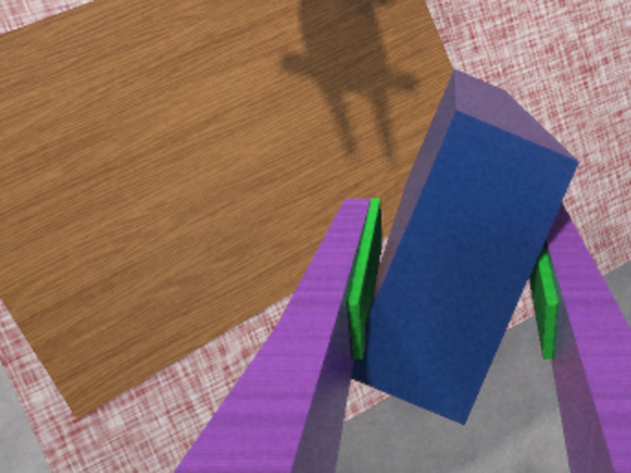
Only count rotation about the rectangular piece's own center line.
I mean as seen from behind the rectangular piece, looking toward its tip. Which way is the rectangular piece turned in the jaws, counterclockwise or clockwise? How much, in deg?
clockwise, 23.0°
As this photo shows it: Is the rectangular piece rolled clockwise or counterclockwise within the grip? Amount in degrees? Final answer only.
clockwise, 23.0°
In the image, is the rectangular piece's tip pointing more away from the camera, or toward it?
away
